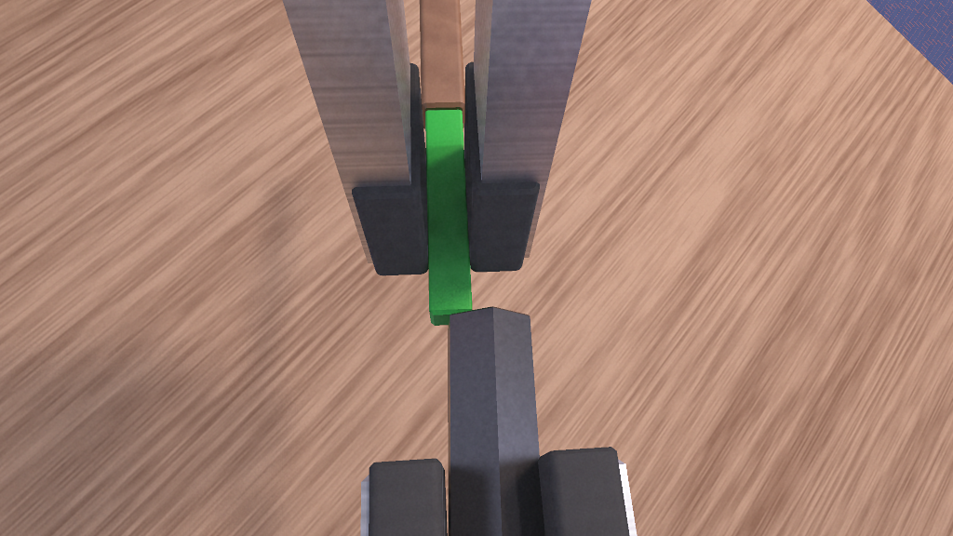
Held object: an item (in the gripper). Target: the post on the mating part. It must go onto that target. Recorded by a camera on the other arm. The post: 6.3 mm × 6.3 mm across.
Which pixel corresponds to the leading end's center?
(487, 321)
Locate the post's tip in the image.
(451, 319)
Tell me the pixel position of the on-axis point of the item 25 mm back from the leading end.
(493, 503)
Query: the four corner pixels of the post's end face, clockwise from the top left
(432, 315), (469, 313), (468, 324), (434, 325)
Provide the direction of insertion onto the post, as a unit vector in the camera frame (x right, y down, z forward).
[-0.05, -0.92, 0.39]
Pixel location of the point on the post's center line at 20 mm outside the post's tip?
(456, 459)
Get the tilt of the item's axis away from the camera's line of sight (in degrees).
71°
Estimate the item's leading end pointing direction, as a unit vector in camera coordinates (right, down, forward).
[-0.02, -0.91, 0.42]
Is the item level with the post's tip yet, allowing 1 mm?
yes
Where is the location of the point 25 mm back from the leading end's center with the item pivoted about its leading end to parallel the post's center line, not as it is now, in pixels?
(498, 503)
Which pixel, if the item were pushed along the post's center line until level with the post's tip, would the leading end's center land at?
(487, 316)
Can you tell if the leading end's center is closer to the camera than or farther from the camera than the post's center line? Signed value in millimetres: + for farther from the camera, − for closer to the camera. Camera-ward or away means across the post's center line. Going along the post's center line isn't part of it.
-0.6
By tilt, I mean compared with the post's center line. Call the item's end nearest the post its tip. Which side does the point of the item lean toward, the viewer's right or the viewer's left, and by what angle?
The viewer's right, 2°
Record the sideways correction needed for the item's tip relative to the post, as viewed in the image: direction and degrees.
Left, 2°
